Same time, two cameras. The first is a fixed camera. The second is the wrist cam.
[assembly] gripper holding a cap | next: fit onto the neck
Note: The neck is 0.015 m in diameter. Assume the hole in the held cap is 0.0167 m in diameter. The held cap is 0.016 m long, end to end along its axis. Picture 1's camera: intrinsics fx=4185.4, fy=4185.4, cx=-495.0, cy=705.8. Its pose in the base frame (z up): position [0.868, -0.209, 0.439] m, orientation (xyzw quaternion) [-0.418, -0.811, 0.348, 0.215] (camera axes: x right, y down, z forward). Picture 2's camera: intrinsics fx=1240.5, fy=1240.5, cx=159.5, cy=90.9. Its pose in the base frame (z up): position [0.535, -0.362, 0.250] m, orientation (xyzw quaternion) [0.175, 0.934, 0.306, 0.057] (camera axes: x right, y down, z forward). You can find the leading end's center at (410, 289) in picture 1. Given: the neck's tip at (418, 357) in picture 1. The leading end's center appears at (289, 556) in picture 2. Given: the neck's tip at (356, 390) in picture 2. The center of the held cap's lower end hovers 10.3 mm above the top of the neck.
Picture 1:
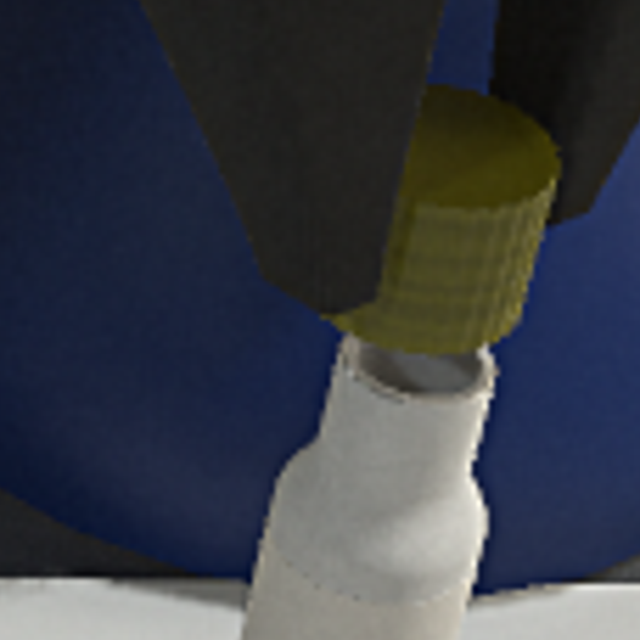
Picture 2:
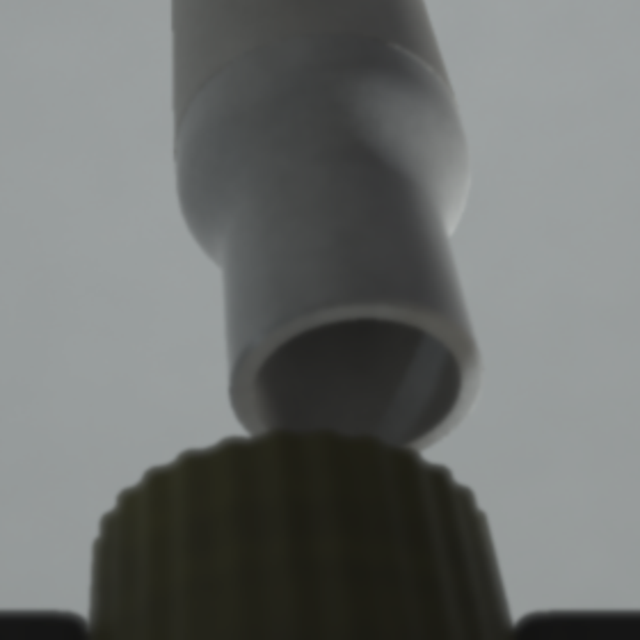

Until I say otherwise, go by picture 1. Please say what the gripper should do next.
Move the cap 0.0023 m right and 0.0042 m away from the camera. Then guide it straight on.
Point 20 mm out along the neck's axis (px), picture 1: (462, 185)
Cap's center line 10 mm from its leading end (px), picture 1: (432, 201)
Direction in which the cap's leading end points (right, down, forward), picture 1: [-0.06, 0.74, 0.67]
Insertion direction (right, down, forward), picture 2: [0.00, -0.59, 0.81]
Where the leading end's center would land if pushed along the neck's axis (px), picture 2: (275, 399)
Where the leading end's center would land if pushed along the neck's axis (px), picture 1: (388, 377)
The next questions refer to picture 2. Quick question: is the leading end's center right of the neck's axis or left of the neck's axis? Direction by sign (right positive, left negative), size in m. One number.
-0.0048
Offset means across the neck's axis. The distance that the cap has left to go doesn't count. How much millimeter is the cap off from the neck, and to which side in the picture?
4.8 mm to the left
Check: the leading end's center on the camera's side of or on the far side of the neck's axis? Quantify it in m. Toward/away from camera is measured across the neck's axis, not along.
0.0001 m to the far side
